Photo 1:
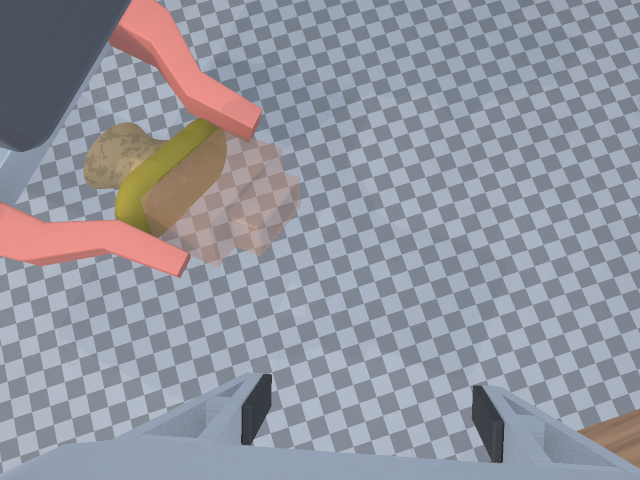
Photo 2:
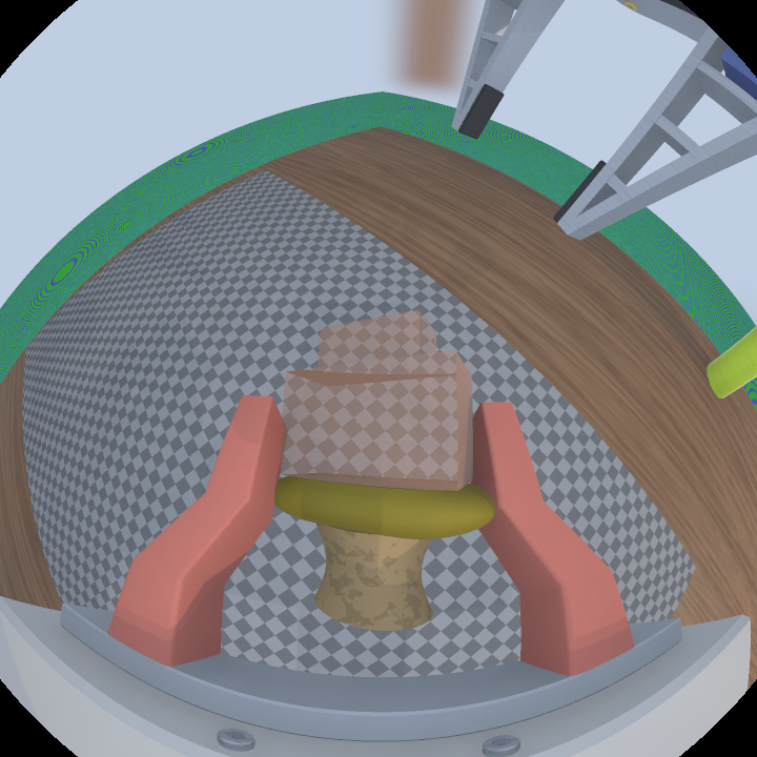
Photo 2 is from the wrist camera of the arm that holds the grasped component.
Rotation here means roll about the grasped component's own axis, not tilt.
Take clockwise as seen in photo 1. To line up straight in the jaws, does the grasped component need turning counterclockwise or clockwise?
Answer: Counterclockwise
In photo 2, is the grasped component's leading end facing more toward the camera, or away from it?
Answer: Away
